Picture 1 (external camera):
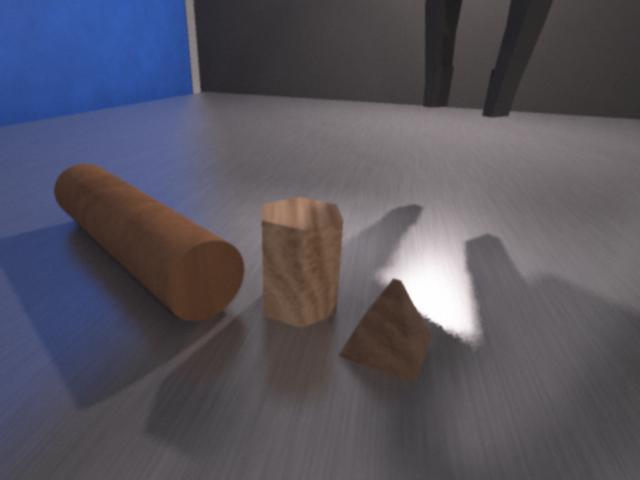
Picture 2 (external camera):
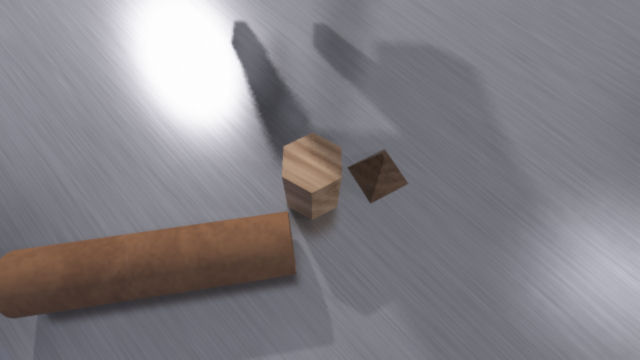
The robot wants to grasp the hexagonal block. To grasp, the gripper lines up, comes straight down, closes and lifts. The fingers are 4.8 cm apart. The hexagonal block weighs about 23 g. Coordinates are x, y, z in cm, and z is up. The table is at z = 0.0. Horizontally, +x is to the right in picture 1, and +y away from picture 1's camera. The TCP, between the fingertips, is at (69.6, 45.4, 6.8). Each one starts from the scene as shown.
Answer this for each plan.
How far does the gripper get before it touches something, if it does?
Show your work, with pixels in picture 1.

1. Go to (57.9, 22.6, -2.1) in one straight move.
Path of the gripper's tip: (463, 111) to (294, 446)
Height above the table: 6.8 cm to -2.1 cm
After 18.9 cm, a finger hits the pyramid at (411, 321).
Answer: About 18.9 cm

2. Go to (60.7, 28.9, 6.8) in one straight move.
Path of the gripper's tip: (463, 111) to (379, 154)
Height above the table: 6.8 cm to 6.8 cm
Nothing is in the way.
Answer: All the way

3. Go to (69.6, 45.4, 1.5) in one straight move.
Path of the gripper's tip: (463, 111) to (450, 176)
Height above the table: 6.8 cm to 1.5 cm
Nothing is in the way.
Answer: All the way

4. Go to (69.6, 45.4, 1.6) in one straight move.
Path of the gripper's tip: (463, 111) to (450, 176)
Height above the table: 6.8 cm to 1.6 cm
Nothing is in the way.
Answer: All the way
